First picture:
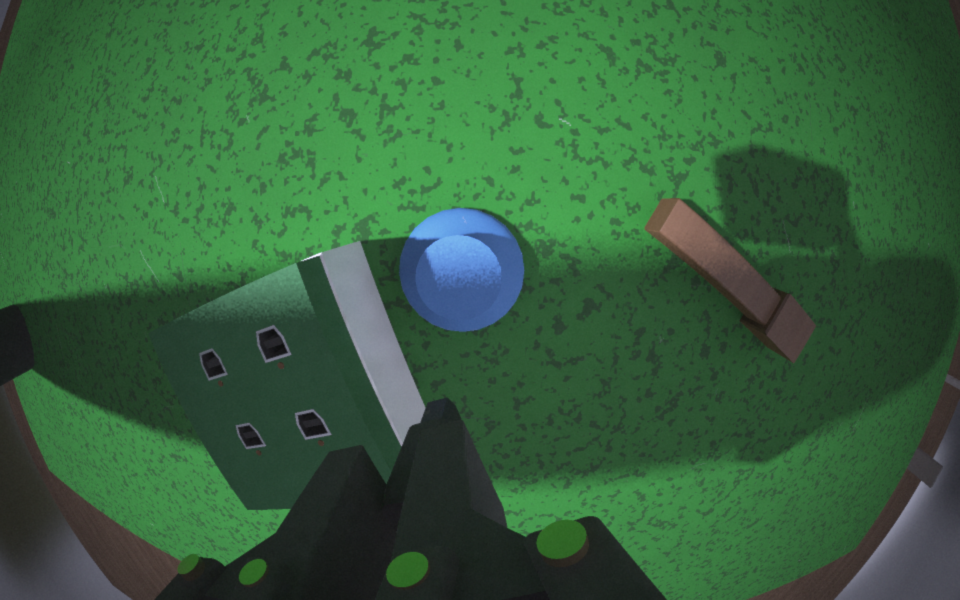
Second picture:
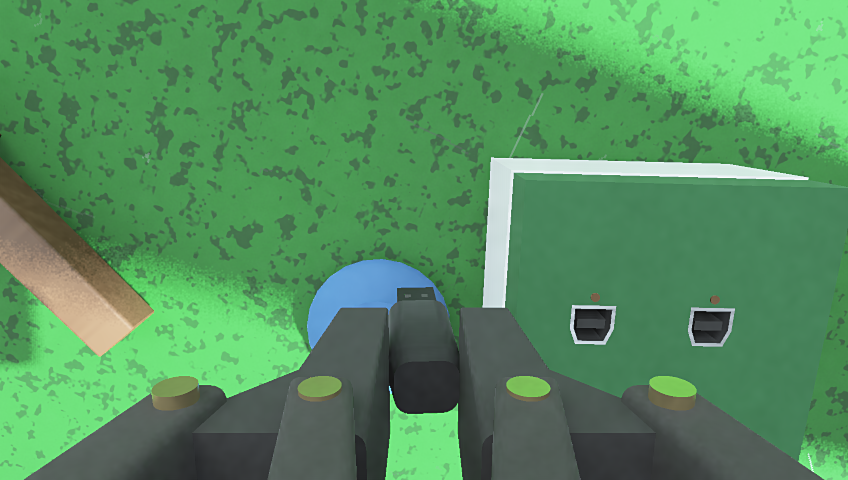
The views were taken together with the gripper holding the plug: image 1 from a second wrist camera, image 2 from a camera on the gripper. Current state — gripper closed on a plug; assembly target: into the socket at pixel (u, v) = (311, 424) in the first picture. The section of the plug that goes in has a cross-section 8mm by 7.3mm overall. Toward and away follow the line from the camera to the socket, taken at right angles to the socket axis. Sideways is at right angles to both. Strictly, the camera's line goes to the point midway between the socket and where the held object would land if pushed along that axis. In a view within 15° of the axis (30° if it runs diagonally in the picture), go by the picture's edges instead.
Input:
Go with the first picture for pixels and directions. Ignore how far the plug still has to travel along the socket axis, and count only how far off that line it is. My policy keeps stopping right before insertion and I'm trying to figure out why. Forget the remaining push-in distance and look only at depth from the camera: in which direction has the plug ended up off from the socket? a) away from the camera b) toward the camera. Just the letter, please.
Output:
b
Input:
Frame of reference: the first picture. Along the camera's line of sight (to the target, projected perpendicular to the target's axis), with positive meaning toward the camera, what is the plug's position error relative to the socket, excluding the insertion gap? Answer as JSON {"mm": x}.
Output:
{"mm": 26.3}
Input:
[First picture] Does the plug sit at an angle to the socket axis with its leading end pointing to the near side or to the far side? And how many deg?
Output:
Near side, 2°
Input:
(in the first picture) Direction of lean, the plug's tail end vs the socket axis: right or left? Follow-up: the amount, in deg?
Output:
Left, 2°
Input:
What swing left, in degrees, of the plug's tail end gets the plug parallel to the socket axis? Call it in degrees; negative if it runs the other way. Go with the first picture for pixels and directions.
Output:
-2
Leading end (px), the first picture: (442,410)
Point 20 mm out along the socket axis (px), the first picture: (281,464)
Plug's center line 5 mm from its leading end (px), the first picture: (439,421)
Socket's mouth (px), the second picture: (592,324)
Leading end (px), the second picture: (415,302)
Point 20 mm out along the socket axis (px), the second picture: (625,365)
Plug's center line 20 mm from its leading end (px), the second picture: (420,339)
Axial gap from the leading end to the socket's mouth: 0.3 mm
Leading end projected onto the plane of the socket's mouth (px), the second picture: (415,302)
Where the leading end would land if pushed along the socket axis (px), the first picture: (442,410)
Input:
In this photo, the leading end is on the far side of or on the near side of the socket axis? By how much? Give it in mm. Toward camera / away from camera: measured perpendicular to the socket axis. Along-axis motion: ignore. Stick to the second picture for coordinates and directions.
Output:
Near side, 21.7 mm
